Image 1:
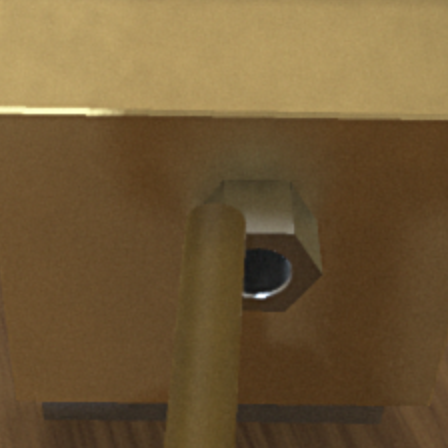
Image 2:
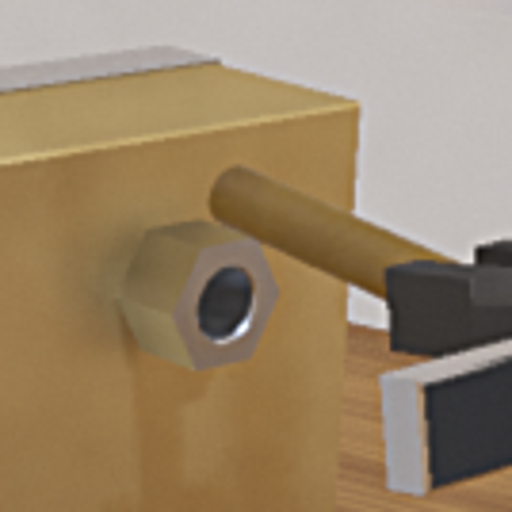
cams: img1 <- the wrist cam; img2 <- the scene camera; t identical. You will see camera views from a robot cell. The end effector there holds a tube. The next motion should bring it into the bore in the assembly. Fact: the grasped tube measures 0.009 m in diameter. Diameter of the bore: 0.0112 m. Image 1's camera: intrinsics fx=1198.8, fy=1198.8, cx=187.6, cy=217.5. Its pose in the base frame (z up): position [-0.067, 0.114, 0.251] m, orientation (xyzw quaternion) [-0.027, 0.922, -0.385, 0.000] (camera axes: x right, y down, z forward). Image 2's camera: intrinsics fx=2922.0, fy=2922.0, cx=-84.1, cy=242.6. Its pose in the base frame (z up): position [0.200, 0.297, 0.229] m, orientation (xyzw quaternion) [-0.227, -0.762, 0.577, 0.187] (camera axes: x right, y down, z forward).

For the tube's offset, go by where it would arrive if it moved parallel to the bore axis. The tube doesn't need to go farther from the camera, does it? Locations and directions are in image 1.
Yes, it does.
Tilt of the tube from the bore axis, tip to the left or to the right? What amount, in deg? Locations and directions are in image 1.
Right, 4°
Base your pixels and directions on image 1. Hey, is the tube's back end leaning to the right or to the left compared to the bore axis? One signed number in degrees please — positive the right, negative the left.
-4
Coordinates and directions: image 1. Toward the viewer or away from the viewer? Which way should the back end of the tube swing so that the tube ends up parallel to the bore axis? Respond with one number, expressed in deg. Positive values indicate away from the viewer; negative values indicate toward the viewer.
-4
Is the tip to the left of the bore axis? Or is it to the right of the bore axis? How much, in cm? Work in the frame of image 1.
Left, 0.60 cm
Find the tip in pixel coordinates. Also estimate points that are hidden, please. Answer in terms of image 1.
(215, 223)
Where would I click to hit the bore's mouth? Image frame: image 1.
(256, 273)
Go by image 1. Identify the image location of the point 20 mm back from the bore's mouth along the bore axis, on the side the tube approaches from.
(261, 369)
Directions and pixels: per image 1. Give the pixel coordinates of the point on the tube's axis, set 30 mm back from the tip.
(203, 393)
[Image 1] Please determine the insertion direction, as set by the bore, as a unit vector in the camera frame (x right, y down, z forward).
[0.00, -0.70, 0.71]
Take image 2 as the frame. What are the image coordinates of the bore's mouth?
(226, 304)
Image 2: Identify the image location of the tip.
(233, 195)
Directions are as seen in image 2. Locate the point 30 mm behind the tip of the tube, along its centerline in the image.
(372, 259)
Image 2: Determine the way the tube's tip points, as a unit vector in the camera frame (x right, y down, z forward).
[-0.54, -0.30, 0.78]
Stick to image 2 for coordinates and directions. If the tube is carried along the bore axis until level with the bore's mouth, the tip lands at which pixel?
(195, 183)
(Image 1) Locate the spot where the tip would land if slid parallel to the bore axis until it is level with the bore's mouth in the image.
(215, 186)
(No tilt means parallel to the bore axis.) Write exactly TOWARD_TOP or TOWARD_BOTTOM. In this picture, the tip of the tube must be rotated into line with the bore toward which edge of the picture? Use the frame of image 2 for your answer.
TOWARD_BOTTOM
